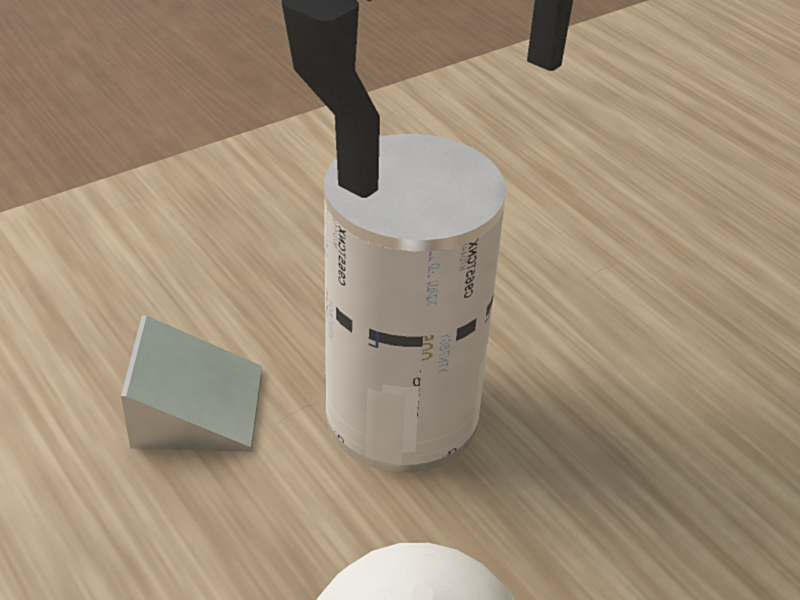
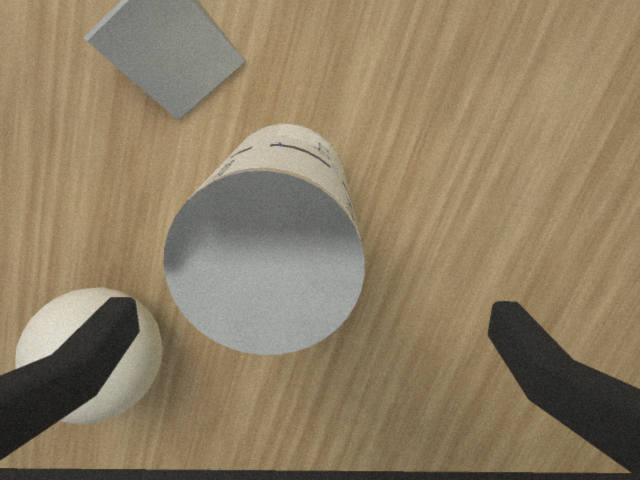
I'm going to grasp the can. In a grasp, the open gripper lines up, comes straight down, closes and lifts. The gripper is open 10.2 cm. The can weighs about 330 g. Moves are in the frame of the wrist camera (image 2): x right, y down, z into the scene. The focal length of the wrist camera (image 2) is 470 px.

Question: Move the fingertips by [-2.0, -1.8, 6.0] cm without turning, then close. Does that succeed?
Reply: Yes.
